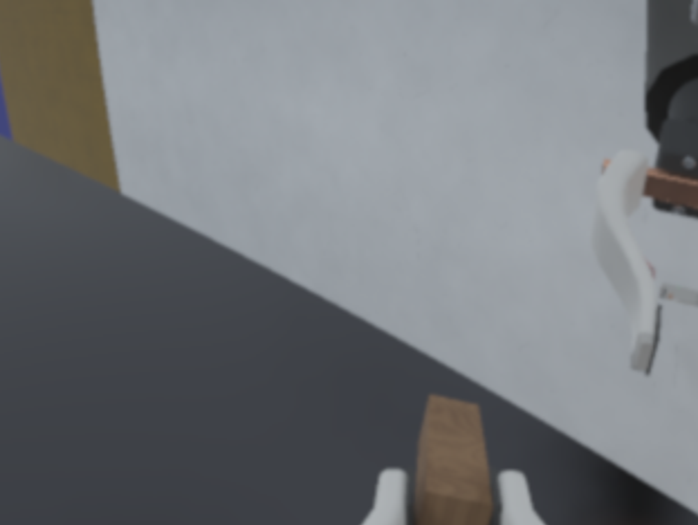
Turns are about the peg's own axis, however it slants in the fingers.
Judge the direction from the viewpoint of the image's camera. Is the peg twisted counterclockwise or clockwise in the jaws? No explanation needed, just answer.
clockwise
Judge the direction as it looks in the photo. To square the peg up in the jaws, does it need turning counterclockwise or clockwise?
counterclockwise
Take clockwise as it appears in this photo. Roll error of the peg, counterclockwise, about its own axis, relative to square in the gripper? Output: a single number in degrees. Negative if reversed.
-12
